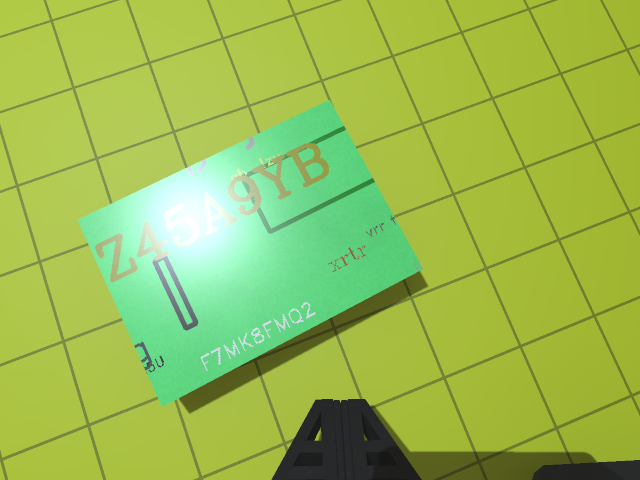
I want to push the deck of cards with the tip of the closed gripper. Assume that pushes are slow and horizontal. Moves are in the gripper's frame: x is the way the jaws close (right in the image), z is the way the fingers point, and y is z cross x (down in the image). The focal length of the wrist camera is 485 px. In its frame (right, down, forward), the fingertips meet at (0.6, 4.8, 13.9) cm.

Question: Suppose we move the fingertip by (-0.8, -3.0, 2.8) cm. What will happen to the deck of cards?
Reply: It slides, and turns counterclockwise by about 15° (seen from above).
